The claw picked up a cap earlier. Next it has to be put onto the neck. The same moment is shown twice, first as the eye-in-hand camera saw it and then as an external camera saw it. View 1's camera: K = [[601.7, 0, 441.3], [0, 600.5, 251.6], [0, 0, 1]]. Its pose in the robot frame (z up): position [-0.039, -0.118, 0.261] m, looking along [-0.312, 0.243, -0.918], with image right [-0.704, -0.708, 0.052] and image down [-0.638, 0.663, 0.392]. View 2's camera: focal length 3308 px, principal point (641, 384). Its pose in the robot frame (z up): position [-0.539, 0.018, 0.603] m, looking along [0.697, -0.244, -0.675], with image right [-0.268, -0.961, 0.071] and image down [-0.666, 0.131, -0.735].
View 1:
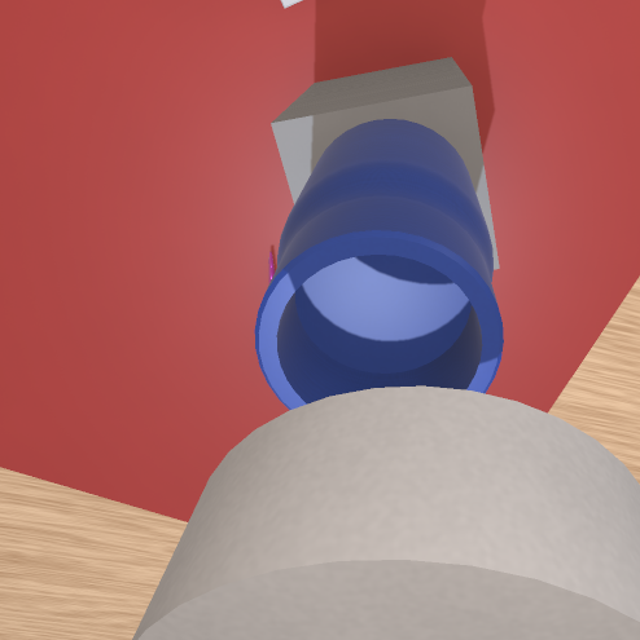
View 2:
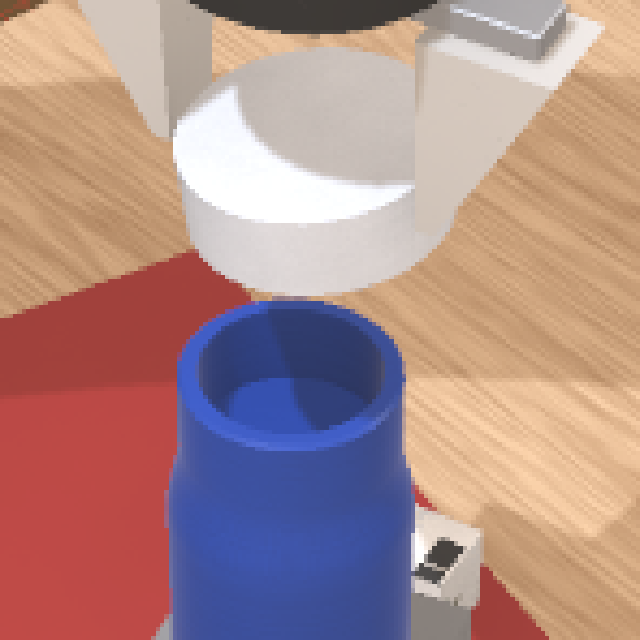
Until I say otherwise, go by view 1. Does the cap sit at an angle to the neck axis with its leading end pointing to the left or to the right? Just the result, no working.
right
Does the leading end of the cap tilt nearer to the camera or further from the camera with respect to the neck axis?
nearer
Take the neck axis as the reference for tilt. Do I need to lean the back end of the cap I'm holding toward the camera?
Yes.
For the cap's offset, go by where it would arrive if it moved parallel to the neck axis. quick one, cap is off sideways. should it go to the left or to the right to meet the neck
to the left
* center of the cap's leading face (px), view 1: (426, 562)
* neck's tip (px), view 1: (380, 348)
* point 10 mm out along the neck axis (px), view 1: (378, 381)
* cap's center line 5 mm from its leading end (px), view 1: (423, 607)
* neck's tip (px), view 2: (291, 370)
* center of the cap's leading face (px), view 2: (323, 205)
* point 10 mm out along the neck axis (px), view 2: (291, 331)
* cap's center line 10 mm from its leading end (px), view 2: (316, 164)
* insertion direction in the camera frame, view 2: [-0.07, 0.73, 0.67]
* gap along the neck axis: 44.3 mm
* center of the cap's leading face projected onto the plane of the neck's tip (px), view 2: (321, 382)
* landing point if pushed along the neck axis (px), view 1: (419, 346)
